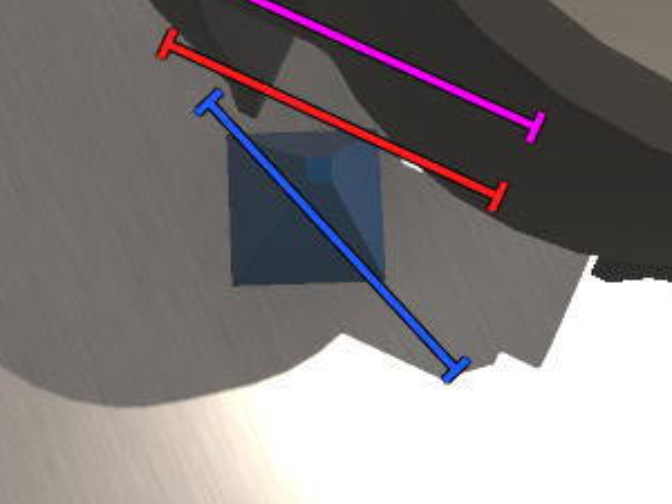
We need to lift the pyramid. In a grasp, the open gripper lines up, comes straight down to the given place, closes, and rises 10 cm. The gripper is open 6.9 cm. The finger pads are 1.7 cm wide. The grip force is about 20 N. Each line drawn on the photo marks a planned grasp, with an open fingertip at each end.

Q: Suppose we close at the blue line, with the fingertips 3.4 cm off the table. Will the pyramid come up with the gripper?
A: Yes
